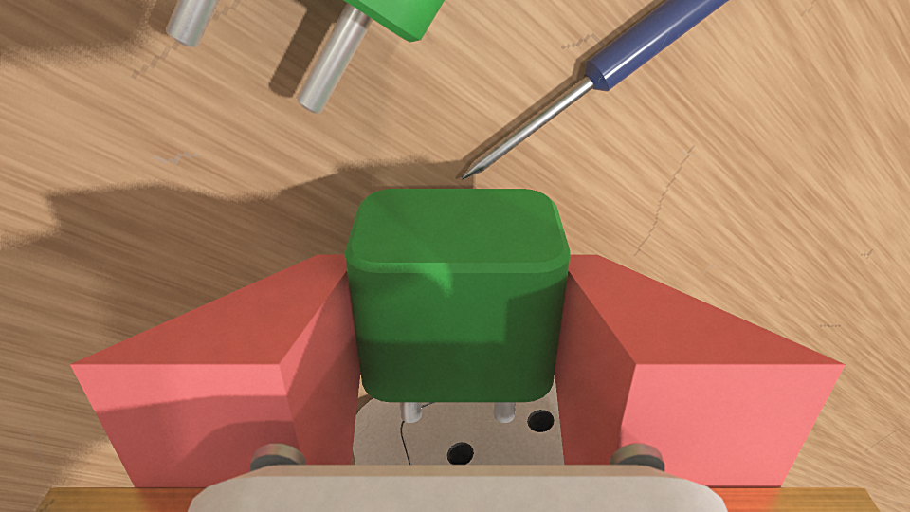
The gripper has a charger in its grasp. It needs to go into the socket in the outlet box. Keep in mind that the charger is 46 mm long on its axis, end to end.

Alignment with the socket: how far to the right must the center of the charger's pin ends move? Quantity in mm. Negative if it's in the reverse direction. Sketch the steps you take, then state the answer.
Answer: Tip at (457,416), socket at (500,437)
Gap along the axis ≈ 11.7 mm
Pushed straight in, it lands at (468,449)
Its miss has a component of 34.3 px to the left
Scale that way ≈ 4.6 px/mm
Offset = 34.3 / 4.6 = 7.5 mm
=> +7.5

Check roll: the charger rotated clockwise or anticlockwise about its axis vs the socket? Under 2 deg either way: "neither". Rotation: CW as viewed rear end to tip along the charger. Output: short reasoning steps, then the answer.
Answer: Across its tip, its midline runs from (401,416) to (514,416)
Matched to the socket, that would run from (402,429) to (510,402)
So it's rolled about 18° clockwise
=> Clockwise

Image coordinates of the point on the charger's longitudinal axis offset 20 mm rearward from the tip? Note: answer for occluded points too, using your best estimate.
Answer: (457,343)

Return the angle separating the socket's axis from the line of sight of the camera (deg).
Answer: 36

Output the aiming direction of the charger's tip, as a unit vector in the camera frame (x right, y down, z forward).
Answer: [0.00, 0.83, 0.56]

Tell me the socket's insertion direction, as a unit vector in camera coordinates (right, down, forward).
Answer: [0.20, 0.78, 0.59]
